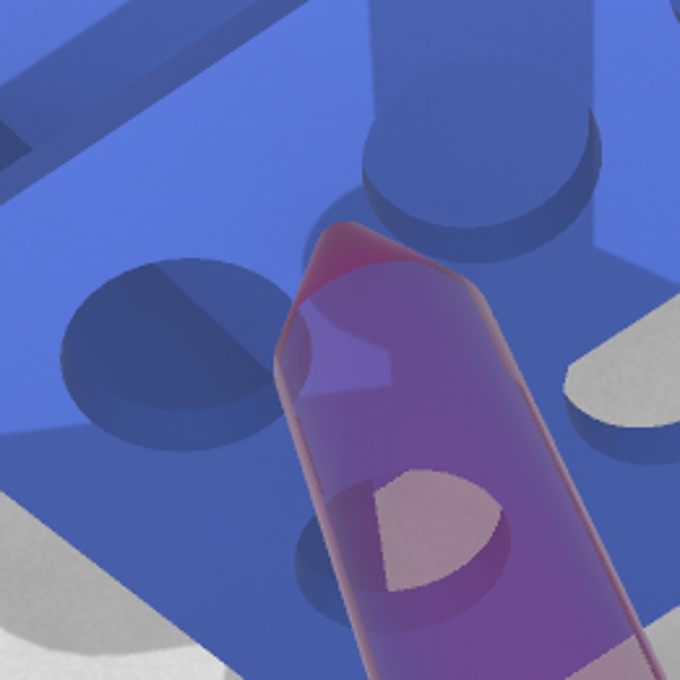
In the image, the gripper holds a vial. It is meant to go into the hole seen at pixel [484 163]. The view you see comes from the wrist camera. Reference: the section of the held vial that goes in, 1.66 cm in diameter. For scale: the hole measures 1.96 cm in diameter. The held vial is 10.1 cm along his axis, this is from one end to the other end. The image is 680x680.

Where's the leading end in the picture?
(343,242)

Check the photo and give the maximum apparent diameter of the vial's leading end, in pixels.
53 px

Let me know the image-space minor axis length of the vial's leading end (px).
41 px

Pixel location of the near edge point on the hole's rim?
(465,58)

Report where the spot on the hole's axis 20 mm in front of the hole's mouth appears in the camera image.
(521,296)

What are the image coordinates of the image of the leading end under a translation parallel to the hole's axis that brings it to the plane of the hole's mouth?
(342,232)

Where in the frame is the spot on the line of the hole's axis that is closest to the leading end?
(487,172)

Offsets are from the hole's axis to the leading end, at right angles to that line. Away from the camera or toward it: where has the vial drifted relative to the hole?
Away from it

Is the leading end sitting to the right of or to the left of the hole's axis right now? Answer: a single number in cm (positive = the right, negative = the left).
-1.23

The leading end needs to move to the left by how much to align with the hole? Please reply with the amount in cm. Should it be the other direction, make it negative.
-1.23

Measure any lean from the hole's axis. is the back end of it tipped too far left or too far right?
right

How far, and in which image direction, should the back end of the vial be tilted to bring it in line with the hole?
7° to the left

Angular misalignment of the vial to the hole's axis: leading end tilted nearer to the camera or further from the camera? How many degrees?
nearer, 4°

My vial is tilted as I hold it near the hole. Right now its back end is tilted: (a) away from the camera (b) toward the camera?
a
